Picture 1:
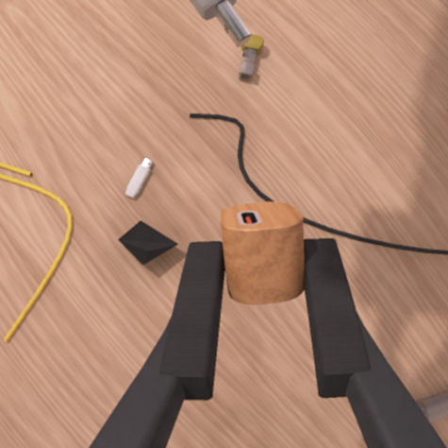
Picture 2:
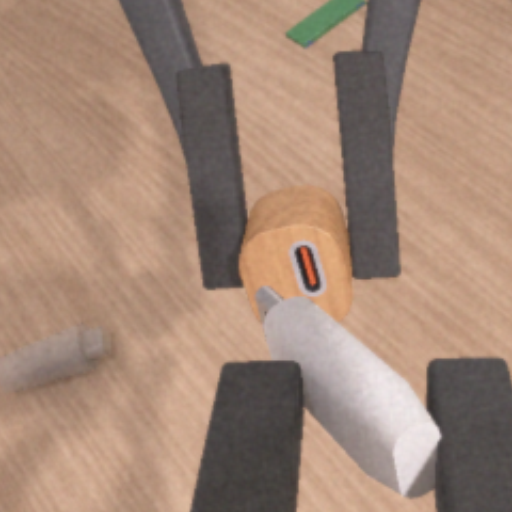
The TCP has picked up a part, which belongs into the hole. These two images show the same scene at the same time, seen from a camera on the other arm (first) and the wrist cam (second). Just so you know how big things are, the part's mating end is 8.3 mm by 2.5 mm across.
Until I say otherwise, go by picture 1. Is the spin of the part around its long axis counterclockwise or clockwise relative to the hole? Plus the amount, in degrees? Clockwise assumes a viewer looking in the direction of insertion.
clockwise, 3°
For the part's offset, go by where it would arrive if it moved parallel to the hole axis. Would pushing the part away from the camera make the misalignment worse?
No
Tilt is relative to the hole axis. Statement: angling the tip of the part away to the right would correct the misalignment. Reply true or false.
false
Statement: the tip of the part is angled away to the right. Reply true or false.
true
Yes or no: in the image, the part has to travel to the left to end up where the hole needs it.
Yes
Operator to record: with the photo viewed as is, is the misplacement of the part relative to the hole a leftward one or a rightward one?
Rightward
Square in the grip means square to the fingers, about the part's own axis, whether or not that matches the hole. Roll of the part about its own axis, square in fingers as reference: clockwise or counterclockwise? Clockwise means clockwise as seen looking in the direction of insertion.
counterclockwise
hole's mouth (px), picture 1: [249, 217]
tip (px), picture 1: [244, 41]
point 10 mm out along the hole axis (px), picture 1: [245, 169]
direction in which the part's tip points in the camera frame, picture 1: [0.54, 0.75, 0.39]
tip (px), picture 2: [269, 316]
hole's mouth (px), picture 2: [308, 268]
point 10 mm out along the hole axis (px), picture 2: [305, 301]
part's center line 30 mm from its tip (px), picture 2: [396, 439]
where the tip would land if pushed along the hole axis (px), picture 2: [286, 201]
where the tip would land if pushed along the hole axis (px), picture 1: [258, 236]
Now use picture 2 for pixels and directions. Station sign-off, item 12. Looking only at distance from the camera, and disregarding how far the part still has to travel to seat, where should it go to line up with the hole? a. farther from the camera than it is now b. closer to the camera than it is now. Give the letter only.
a
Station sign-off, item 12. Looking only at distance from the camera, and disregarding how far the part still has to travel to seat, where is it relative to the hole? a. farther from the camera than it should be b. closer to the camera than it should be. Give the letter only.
b
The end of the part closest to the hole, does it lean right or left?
It leans left.
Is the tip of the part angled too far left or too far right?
Too far left
